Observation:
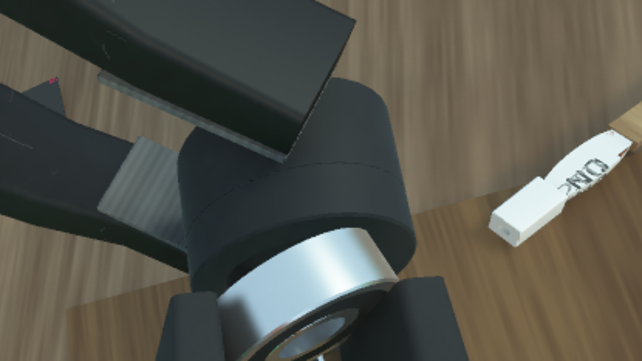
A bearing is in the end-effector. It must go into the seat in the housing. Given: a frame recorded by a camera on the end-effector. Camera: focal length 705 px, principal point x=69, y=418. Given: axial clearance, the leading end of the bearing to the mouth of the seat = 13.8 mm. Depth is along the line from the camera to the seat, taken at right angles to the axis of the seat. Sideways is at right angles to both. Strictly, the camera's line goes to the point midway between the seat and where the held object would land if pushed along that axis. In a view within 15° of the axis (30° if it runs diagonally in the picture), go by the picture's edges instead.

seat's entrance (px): x=299, y=274
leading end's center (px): x=282, y=289
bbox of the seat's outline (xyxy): [224, 235, 378, 306]
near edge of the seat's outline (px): x=294, y=240
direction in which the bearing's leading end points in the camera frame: [-0.41, -0.87, 0.29]
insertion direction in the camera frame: [-0.06, -0.96, 0.28]
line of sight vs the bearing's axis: 72 degrees
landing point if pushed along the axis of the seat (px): x=267, y=195
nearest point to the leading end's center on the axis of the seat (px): x=312, y=351
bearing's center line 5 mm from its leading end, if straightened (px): x=287, y=325
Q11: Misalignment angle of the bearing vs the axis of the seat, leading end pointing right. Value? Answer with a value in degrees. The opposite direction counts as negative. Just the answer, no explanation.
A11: -20
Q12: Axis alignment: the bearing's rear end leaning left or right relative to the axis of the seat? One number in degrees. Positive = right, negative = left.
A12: +20
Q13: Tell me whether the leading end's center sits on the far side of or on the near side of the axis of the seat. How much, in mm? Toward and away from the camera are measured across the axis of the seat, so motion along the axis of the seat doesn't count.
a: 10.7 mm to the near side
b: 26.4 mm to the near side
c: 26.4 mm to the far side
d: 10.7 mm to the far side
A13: b
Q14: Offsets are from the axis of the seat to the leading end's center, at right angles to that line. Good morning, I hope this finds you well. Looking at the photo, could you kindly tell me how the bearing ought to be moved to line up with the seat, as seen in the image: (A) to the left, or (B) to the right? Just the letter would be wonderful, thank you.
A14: B
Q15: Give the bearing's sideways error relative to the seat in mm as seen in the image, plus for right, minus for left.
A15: -2.7 mm
